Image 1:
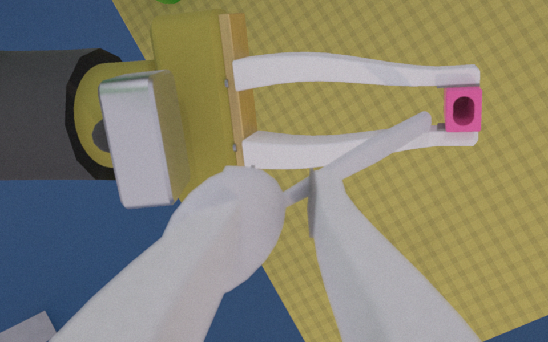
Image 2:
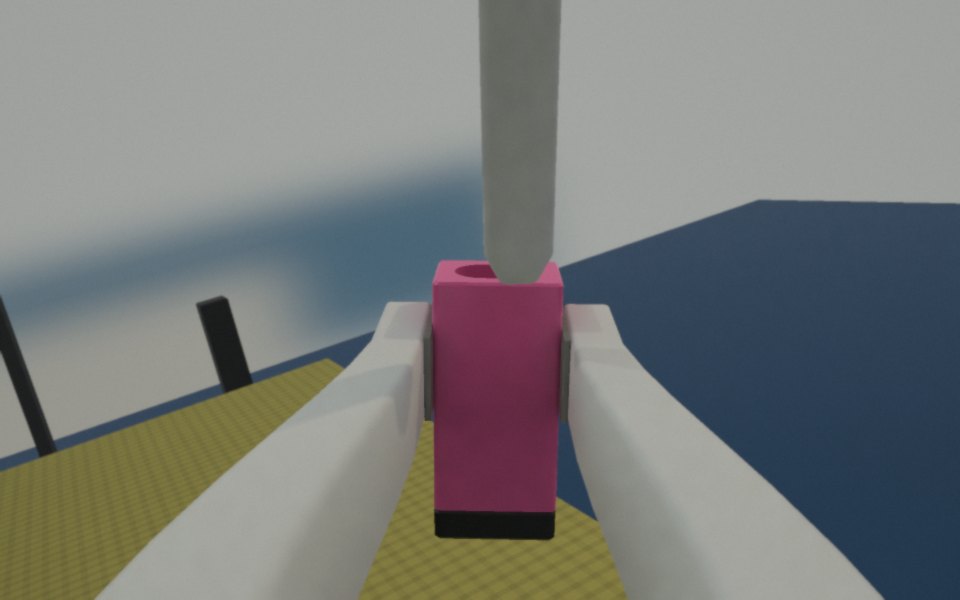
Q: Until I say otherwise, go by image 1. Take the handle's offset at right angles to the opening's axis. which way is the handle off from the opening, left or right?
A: left
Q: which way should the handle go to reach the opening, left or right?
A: right
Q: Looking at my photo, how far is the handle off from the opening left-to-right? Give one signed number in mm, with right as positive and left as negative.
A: -14.4 mm
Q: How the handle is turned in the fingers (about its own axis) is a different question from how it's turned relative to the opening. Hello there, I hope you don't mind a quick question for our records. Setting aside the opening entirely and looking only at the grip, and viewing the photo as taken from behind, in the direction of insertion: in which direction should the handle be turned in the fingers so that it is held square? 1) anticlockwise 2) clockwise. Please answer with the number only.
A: 2
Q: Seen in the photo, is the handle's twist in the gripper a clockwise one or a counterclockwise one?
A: It's a counterclockwise twist.
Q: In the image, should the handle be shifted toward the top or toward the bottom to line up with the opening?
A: Toward the top
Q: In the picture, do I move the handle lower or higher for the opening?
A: Move it higher in the picture.
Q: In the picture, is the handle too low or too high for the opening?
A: It's too low in the picture.
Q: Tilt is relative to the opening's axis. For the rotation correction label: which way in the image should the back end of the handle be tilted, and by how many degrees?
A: Right, 19.2°
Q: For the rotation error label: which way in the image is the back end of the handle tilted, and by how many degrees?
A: Left, 19.2°
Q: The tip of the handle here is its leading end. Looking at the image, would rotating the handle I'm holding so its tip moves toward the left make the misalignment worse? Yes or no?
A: No
